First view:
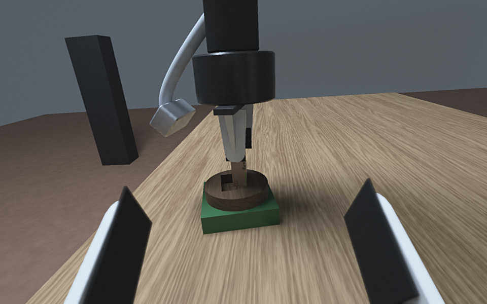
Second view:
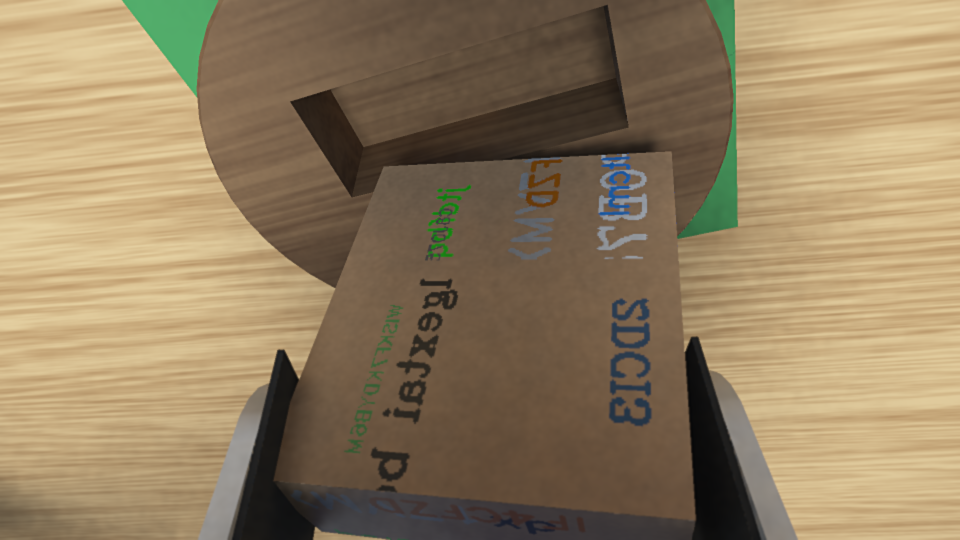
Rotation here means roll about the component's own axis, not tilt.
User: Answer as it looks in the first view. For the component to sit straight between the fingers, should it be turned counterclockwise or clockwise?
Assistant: clockwise
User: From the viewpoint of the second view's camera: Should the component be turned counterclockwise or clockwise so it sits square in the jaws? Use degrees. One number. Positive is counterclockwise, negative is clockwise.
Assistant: -9.8
